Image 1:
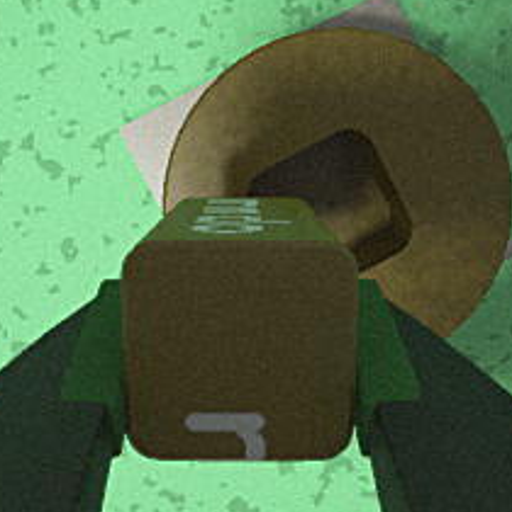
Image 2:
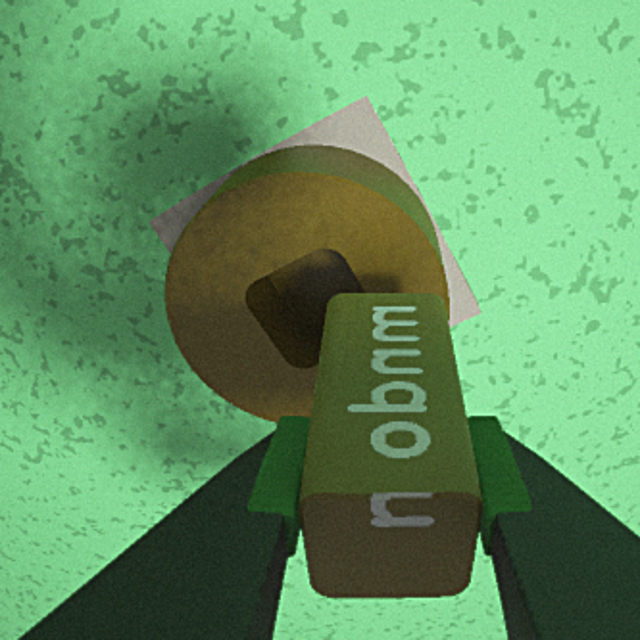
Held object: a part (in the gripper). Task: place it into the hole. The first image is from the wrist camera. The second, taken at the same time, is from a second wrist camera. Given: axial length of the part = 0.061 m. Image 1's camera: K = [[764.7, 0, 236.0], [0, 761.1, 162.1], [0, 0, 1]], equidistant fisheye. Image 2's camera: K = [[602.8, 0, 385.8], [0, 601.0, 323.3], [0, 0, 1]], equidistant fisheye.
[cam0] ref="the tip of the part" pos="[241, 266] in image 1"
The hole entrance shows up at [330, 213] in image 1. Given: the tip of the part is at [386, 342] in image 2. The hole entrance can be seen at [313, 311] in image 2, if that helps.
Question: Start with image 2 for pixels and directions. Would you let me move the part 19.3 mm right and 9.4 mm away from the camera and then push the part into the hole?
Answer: No. That move goes the wrong way. Roll the part 28 degrees counterclockwise, as seen from its tail end. Move the part 19.3 mm left and 9.4 mm away from the camera. Then push it straight in.
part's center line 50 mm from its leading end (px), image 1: [240, 333]
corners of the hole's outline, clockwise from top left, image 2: [236, 291], [334, 240], [389, 332], [295, 374]
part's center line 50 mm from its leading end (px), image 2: [389, 502]
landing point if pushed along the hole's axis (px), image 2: [386, 290]
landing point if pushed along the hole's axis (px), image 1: [240, 242]

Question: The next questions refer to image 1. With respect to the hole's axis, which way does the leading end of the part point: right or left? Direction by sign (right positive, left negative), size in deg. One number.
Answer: 1

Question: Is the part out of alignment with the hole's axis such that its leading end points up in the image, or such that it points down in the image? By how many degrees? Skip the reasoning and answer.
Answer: down, 1 degree
